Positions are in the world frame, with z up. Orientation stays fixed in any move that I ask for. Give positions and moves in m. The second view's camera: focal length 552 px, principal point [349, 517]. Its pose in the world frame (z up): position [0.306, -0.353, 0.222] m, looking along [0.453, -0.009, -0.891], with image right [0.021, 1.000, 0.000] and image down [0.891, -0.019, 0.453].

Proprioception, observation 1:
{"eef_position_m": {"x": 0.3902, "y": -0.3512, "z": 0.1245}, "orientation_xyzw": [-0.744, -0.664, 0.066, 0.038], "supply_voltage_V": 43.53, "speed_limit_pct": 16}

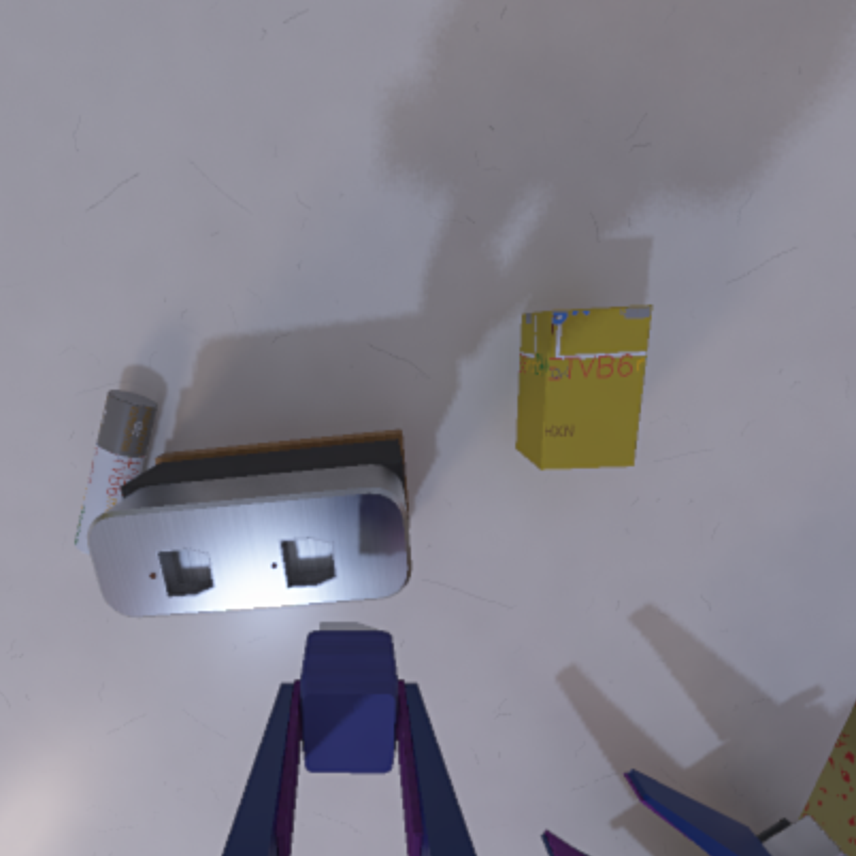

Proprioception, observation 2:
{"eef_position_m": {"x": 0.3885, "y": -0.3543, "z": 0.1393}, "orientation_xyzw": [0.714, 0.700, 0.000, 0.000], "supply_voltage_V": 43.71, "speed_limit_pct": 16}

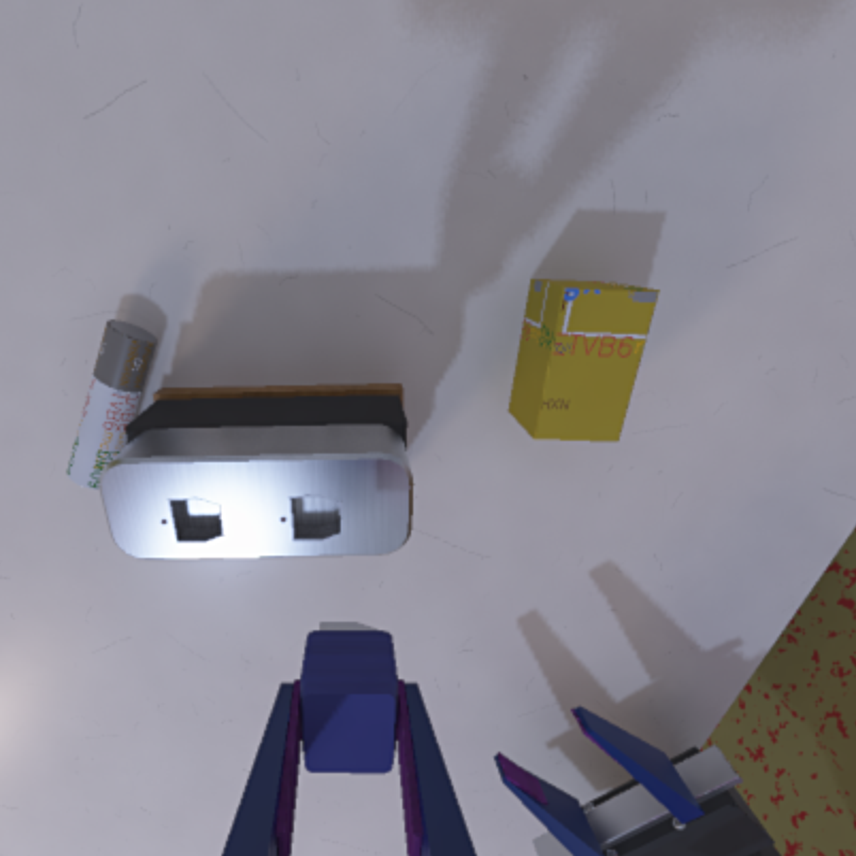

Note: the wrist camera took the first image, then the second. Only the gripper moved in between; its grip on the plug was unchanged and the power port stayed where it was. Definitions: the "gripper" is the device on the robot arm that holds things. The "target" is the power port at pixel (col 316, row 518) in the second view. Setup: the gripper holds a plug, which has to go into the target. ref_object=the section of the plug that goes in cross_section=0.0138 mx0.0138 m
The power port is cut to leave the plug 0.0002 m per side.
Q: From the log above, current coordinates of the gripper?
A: {"x": 0.3885, "y": -0.3543, "z": 0.1393}

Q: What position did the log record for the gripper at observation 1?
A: {"x": 0.3902, "y": -0.3512, "z": 0.1245}

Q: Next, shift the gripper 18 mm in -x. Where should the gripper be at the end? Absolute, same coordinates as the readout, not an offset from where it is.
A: {"x": 0.3705, "y": -0.3543, "z": 0.1393}
